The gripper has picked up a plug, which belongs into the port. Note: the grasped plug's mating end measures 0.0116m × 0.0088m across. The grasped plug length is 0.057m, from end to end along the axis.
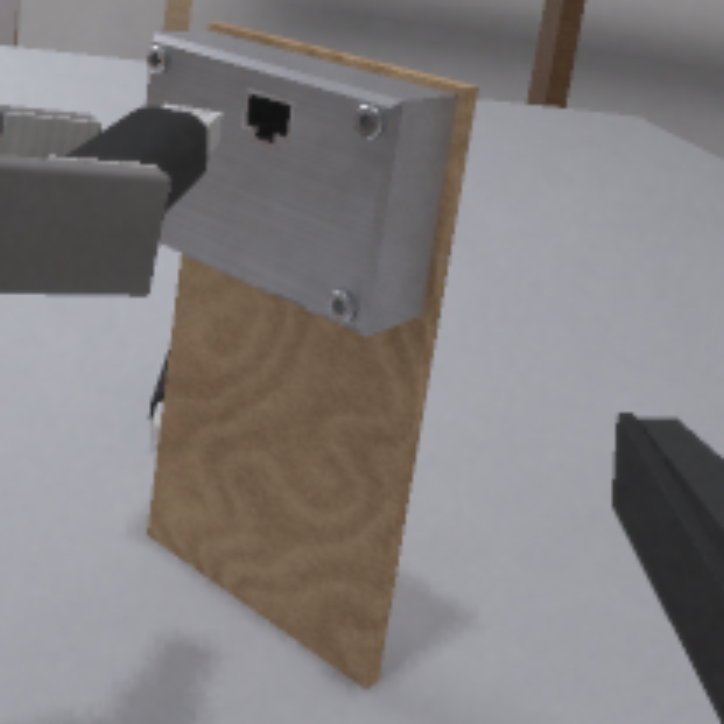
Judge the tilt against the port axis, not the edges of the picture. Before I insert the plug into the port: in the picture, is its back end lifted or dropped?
Dropped
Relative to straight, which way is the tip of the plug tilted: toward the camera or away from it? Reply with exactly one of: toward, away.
away
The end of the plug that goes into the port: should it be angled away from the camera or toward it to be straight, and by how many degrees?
Toward the camera, 24°
